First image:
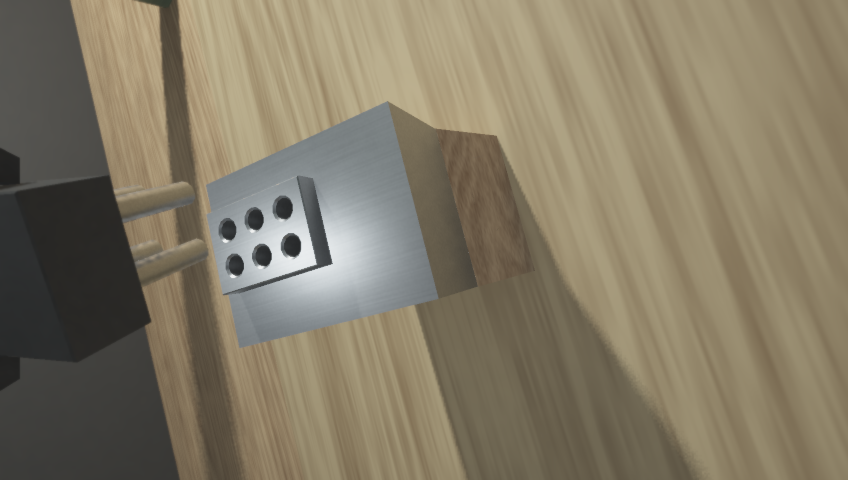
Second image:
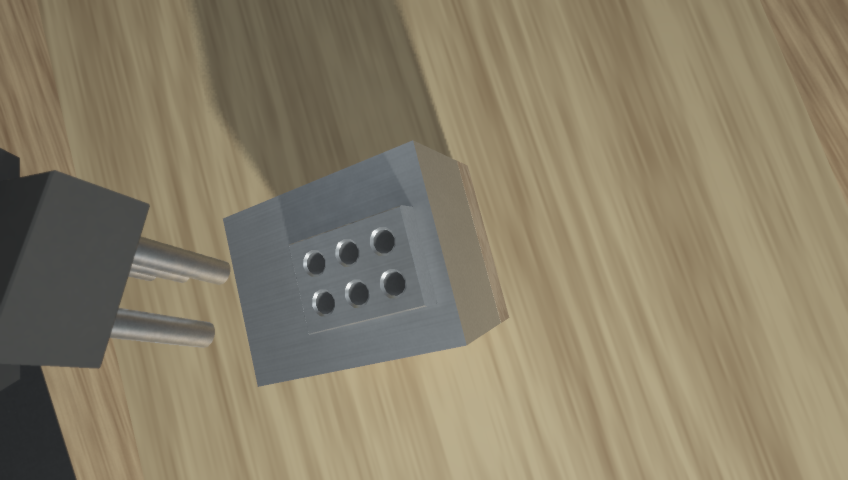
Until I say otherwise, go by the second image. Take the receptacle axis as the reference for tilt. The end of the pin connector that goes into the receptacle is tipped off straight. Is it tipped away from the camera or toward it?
toward
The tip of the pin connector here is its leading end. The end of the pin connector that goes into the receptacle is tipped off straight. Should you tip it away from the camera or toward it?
away
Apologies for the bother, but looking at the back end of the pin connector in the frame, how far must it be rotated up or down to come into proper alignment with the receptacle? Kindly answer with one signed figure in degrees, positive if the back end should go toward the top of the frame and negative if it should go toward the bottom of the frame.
-17°
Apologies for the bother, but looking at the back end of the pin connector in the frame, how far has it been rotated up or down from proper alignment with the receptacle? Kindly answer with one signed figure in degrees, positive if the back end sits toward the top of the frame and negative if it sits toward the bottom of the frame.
+17°
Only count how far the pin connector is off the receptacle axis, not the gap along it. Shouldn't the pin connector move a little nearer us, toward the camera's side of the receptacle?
Yes
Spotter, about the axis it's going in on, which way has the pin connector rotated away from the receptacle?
Clockwise
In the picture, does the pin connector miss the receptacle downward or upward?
It misses downward in the picture.
